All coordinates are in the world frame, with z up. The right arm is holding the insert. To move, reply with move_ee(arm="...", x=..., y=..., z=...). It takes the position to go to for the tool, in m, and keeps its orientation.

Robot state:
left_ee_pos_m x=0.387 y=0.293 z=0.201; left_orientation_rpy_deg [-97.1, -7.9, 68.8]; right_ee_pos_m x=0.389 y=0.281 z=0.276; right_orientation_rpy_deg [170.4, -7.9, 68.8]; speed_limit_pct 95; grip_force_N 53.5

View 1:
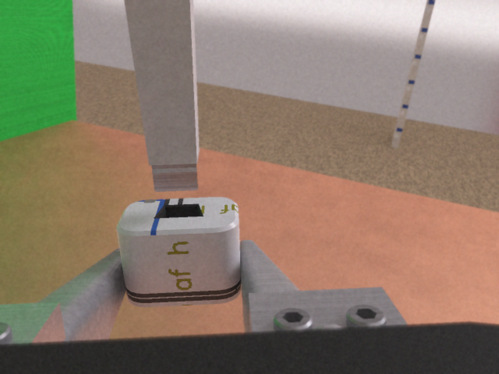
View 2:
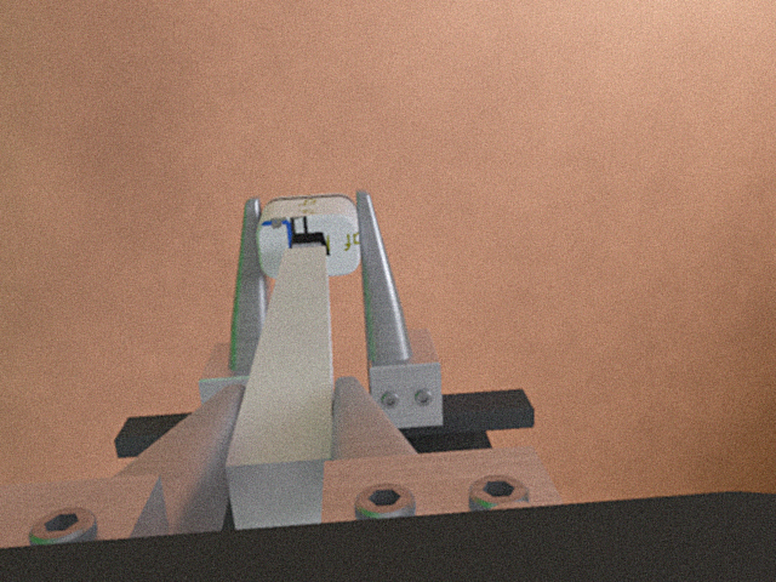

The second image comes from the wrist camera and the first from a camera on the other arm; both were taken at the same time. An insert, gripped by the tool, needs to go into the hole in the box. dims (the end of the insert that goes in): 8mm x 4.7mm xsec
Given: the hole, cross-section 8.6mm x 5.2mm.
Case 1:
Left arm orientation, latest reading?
[-97.1, -7.9, 68.8]
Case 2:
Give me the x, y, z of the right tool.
x=0.389 y=0.281 z=0.276
